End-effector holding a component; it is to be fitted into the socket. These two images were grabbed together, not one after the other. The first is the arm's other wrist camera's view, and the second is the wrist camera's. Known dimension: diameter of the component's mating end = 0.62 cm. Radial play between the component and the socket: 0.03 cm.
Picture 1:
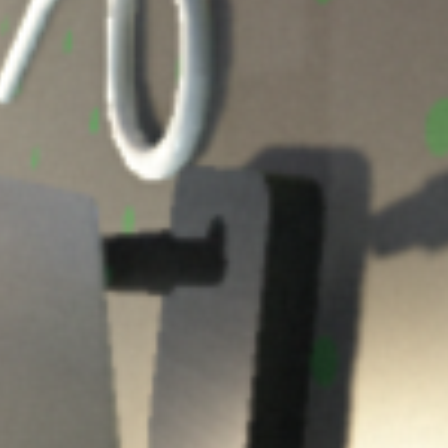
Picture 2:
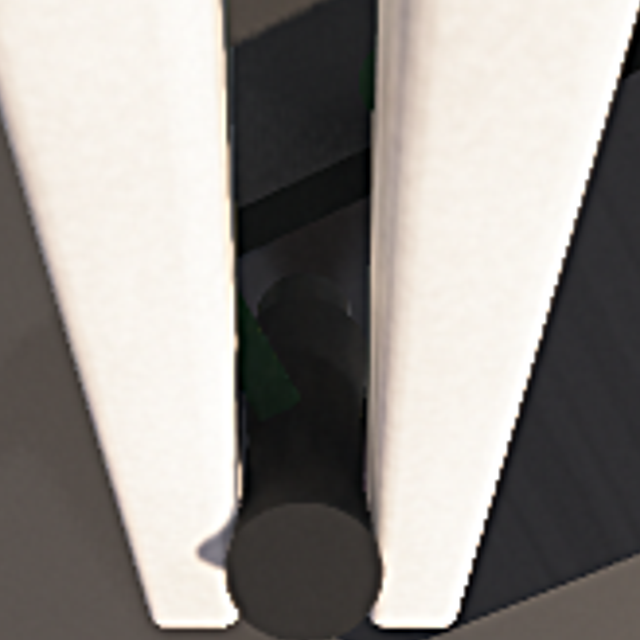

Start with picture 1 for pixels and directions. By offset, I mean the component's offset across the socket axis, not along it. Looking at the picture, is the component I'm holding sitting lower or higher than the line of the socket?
lower

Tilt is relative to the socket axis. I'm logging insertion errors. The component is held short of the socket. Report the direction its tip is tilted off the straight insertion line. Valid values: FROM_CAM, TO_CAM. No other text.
FROM_CAM

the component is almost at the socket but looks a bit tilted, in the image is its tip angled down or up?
its tip is angled up.

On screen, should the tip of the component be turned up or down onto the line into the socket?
down

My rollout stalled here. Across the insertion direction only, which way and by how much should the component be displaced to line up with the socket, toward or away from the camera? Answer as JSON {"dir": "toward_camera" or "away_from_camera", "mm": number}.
{"dir": "away_from_camera", "mm": 11.6}
